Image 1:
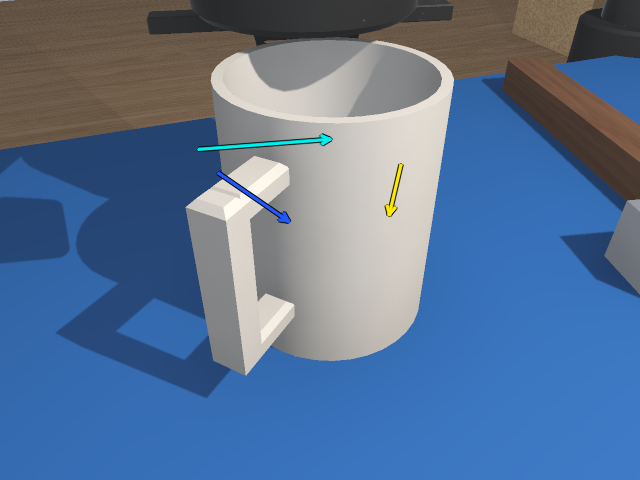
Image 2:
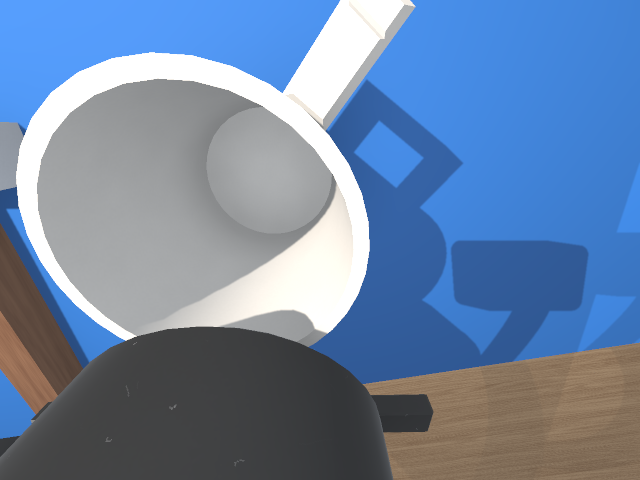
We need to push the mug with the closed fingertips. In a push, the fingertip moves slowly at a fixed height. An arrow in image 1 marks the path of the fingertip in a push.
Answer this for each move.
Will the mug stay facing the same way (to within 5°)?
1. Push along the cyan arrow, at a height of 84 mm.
No
